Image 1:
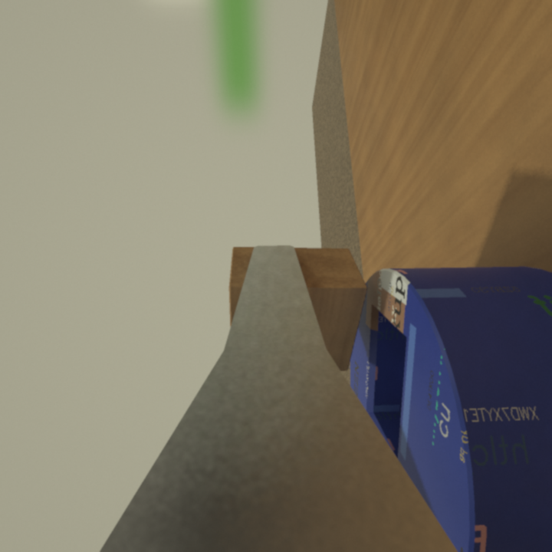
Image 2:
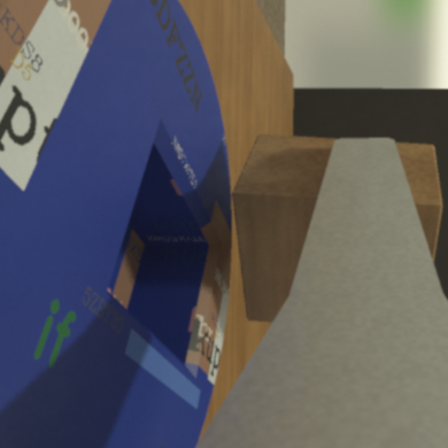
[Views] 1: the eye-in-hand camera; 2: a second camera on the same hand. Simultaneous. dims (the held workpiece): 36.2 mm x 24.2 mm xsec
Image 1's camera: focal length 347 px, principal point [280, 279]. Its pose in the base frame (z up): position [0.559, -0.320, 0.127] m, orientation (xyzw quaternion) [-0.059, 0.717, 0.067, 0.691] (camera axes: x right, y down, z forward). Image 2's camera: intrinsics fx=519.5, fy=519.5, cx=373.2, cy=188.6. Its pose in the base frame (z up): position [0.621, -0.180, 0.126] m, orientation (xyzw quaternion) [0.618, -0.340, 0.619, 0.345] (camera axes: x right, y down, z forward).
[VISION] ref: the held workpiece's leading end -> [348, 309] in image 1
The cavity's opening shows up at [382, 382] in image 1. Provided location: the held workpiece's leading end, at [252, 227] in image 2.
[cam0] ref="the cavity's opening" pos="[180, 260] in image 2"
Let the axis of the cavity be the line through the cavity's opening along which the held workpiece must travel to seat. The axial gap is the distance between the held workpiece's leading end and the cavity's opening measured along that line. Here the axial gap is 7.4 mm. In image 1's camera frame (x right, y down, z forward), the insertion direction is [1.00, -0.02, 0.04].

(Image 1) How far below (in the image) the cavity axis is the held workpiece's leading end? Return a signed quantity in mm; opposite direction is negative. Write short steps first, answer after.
Leading end at [348, 309], cavity at [382, 382]
Gap along the axis ≈ 7.4 mm
Pushed straight in, it lands at [369, 309]
Its miss has a component of 73.2 px toward the top of the picture
Scale that way ≈ 3.02 px/mm
Offset = 73.2 / 3.02 = 24.2 mm
=> -24.2

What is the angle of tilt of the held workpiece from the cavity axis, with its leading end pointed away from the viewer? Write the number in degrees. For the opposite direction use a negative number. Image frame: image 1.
+3

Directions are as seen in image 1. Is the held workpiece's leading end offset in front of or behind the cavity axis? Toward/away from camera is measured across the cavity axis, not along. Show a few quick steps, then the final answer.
Image 1: leading end at [348, 309], cavity at [382, 382]
Image 2: leading end at [252, 227], cavity at [180, 260]
Let g be the gap along the axis, d the offset away from image 1's camera, and s the offset downward in image 1
s ≈ -24.2 mm
In image 1 it looks 9.0 mm out along the axis: 0.95 g + 0.3 d + 0.03 s = 9.0
In image 2 it looks -7.7 mm across the axis (down is positive): -1.0 d - 0.05 s = -7.7
Solving: g = 7.4 mm, d = 8.9 mm
=> Behind

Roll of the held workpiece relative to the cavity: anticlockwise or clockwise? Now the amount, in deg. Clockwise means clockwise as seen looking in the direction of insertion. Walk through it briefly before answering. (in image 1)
Across its leading end, its midline runs from [341, 345] to [357, 267]
Matched to the cavity, that would run from [345, 355] to [352, 260]
So it's rolled about 22° clockwise
=> Clockwise, 22 deg

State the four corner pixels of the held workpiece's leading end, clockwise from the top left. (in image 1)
[349, 250], [367, 288], [348, 369], [335, 325]

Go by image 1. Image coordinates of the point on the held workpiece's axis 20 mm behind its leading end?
[292, 309]

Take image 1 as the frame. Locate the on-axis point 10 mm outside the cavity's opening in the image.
[351, 383]

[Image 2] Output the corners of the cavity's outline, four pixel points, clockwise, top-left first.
[161, 135], [218, 245], [195, 365], [116, 285]

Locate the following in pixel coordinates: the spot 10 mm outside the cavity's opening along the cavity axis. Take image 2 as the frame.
[234, 260]

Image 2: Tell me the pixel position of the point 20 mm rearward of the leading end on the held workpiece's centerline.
[338, 232]

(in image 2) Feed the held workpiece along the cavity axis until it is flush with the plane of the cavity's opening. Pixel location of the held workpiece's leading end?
[220, 227]
